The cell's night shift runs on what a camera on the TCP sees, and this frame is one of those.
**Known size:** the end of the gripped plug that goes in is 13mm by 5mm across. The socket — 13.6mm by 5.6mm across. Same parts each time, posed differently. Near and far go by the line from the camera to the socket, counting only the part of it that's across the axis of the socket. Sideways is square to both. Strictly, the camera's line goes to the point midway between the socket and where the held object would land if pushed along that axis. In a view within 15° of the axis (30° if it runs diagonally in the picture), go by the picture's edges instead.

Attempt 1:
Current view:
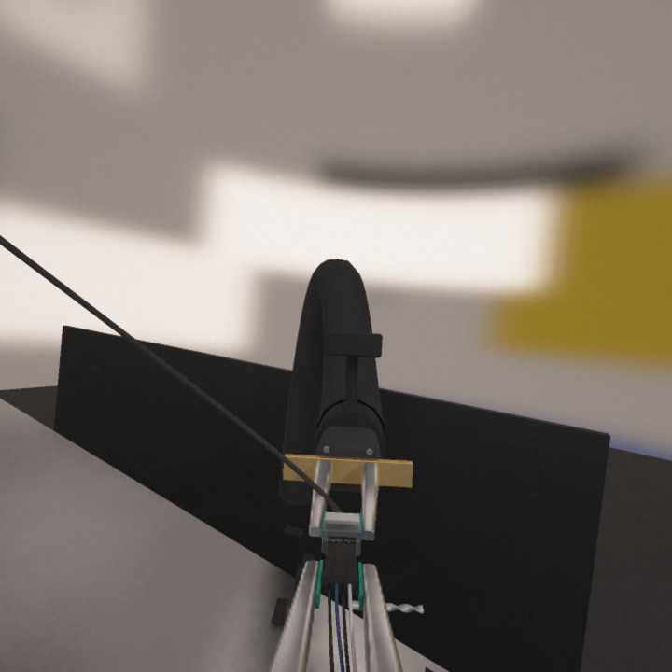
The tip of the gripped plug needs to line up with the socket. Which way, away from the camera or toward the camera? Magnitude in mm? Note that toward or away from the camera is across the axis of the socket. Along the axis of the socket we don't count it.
0.0 mm
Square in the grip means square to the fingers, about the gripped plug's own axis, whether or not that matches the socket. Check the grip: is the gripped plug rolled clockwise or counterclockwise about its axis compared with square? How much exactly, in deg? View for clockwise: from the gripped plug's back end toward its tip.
0°
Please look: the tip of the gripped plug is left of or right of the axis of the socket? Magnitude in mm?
0.0 mm
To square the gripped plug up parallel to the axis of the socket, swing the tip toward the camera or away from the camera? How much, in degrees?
0°
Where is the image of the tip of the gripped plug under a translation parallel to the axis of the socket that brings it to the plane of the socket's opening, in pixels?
(341, 542)

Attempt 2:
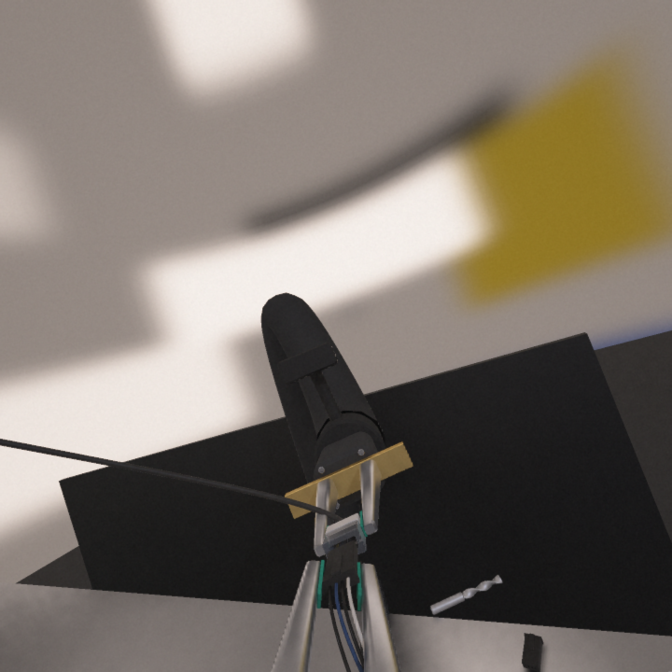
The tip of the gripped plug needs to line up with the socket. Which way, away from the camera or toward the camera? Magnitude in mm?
Toward, 0.1 mm
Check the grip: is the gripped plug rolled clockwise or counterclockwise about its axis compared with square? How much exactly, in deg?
Counterclockwise, 26°
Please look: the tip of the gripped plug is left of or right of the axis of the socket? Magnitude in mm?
Left, 0.1 mm
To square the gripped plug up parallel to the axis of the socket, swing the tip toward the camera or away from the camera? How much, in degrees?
0°
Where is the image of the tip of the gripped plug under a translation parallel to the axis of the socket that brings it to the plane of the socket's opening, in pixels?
(343, 547)

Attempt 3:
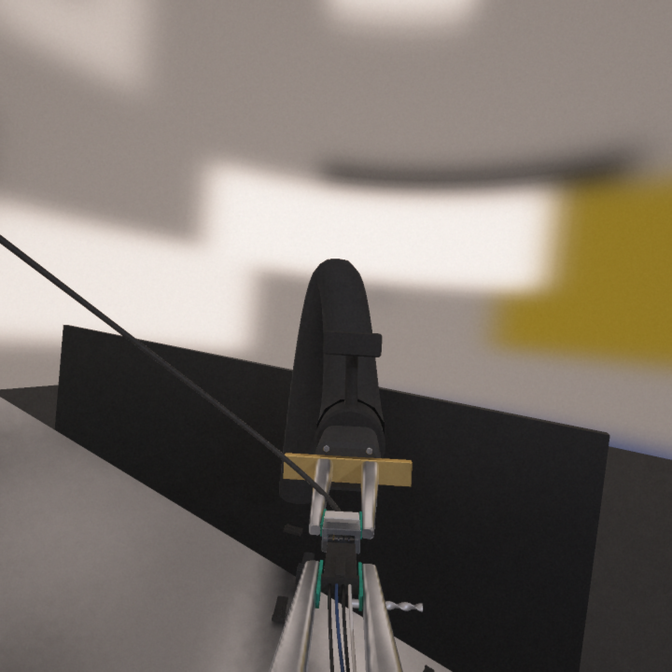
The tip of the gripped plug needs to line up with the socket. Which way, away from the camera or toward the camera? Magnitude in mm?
0.0 mm
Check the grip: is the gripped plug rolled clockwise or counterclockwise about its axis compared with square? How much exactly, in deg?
0°
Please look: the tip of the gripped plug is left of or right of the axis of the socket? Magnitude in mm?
Right, 0.3 mm
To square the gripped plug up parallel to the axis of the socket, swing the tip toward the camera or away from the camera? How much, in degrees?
0°
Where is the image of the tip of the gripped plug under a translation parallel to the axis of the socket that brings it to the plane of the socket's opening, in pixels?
(341, 541)

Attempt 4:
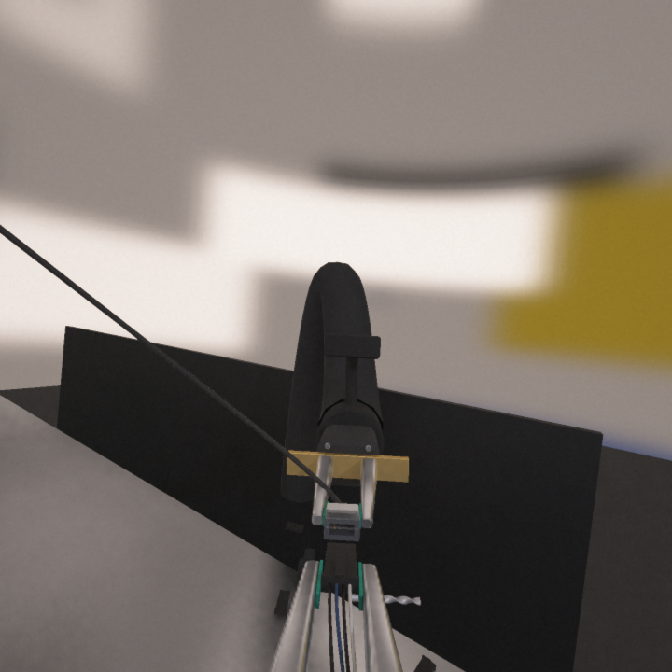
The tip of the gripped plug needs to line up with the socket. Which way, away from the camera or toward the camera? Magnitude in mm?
0.0 mm
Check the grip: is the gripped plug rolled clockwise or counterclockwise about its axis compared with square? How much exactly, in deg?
0°
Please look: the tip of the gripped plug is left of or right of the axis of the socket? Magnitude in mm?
0.0 mm
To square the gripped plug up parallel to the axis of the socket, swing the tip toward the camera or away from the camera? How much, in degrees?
0°
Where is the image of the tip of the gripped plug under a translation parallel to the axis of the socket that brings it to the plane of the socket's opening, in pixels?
(341, 529)

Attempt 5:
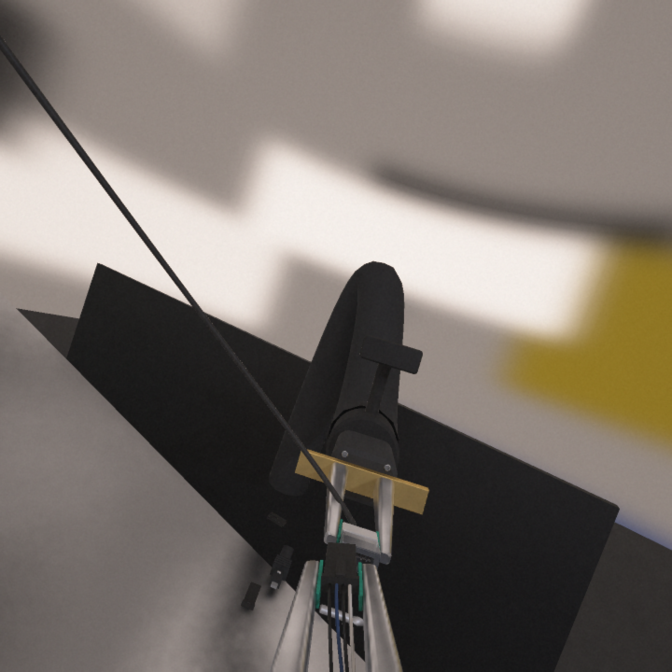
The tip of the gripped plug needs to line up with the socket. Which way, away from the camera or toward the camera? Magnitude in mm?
Away, 4.9 mm
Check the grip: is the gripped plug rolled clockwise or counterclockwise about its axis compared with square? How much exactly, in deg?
Clockwise, 1°
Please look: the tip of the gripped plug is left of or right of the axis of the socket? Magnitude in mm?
Left, 7.8 mm
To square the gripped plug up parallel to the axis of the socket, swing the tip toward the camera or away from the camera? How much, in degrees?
0°
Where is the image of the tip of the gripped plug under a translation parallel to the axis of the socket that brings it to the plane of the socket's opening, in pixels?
(341, 548)

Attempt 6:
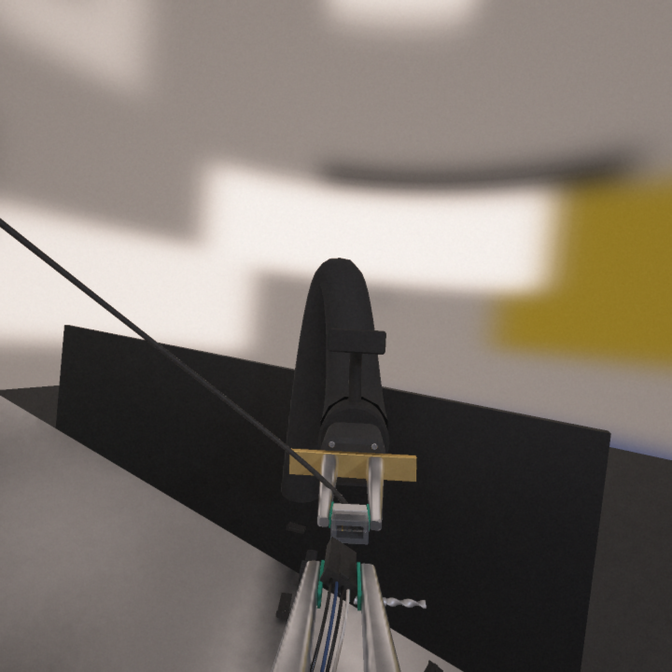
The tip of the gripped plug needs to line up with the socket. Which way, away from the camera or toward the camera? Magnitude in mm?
Toward, 3.5 mm
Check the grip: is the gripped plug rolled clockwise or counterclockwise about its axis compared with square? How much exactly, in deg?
Clockwise, 29°
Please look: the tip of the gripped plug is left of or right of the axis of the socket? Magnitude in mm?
Left, 4.0 mm
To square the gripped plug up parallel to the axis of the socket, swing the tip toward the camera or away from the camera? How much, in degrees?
0°
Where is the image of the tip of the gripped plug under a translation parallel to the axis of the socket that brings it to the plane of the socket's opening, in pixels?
(341, 539)

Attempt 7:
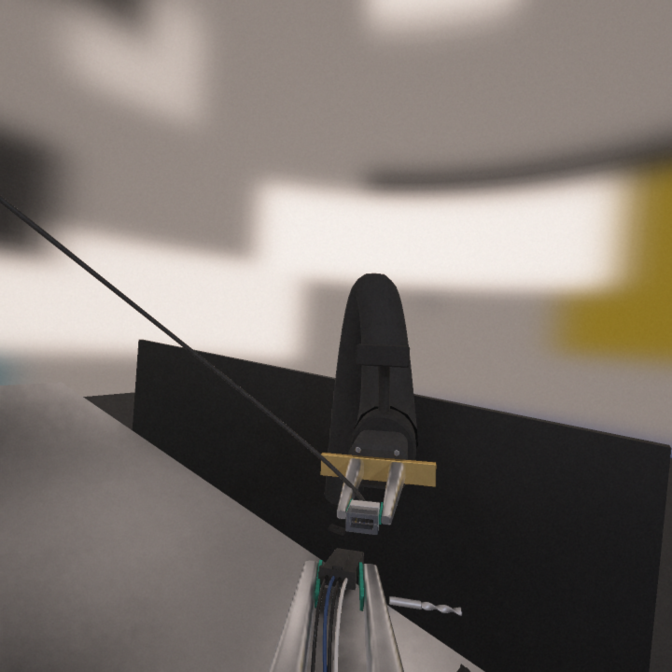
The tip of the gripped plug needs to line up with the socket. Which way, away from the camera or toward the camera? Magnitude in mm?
Away, 0.5 mm
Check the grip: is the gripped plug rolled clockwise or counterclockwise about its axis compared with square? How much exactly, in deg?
Clockwise, 2°
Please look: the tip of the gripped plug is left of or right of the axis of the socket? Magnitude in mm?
Left, 1.4 mm
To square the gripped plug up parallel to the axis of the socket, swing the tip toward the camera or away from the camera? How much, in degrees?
Toward, 8°
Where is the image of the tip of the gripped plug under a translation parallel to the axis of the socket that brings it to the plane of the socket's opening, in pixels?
(359, 521)

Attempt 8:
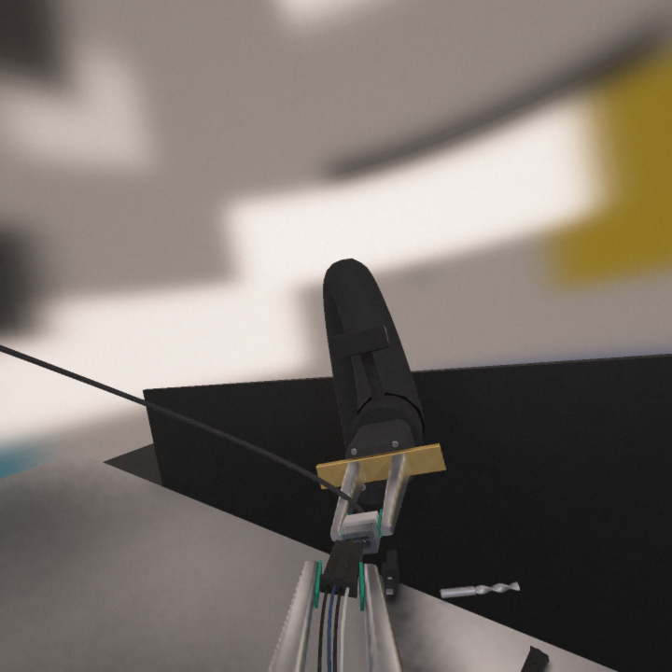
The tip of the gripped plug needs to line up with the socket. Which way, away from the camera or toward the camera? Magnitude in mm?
Away, 2.8 mm
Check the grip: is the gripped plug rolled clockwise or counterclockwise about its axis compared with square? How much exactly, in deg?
Counterclockwise, 1°
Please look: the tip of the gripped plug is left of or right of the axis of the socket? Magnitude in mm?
Left, 2.8 mm
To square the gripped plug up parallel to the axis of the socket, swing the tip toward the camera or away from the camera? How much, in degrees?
Away, 1°
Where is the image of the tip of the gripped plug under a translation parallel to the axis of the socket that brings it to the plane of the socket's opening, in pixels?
(353, 535)
